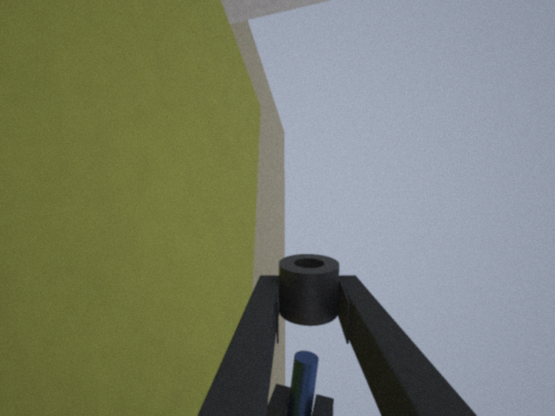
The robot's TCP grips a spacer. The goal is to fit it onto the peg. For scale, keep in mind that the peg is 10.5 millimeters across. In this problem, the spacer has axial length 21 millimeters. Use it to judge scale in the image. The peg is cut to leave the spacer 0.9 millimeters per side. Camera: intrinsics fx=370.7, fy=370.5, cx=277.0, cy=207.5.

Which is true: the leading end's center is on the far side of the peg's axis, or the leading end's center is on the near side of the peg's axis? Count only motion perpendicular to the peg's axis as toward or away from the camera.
near side
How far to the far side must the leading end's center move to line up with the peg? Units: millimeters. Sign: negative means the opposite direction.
1.3
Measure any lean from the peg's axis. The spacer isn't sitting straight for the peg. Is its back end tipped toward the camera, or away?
Toward
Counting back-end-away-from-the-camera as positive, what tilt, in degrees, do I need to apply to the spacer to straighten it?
3 degrees
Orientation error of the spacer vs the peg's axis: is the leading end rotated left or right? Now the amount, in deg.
right, 6°
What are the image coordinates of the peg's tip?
(306, 357)
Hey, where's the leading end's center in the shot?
(308, 311)
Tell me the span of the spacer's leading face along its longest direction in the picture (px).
59 px
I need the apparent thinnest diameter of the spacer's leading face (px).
27 px
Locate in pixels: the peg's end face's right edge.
(318, 359)
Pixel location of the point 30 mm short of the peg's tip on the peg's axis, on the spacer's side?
(314, 290)
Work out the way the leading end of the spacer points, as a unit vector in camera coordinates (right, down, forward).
[0.00, 0.98, 0.18]
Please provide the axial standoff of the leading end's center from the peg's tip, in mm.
20.7 mm
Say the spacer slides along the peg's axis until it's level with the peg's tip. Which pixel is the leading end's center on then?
(302, 358)
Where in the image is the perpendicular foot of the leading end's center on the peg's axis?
(312, 311)
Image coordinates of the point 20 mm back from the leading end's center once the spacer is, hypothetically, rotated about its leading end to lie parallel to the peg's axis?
(314, 265)
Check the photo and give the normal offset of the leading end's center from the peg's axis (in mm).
2.0 mm
